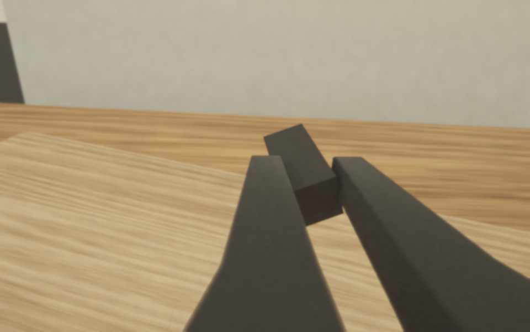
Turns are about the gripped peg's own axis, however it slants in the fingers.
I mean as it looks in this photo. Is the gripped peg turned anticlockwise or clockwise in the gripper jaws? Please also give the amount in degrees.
19° anticlockwise
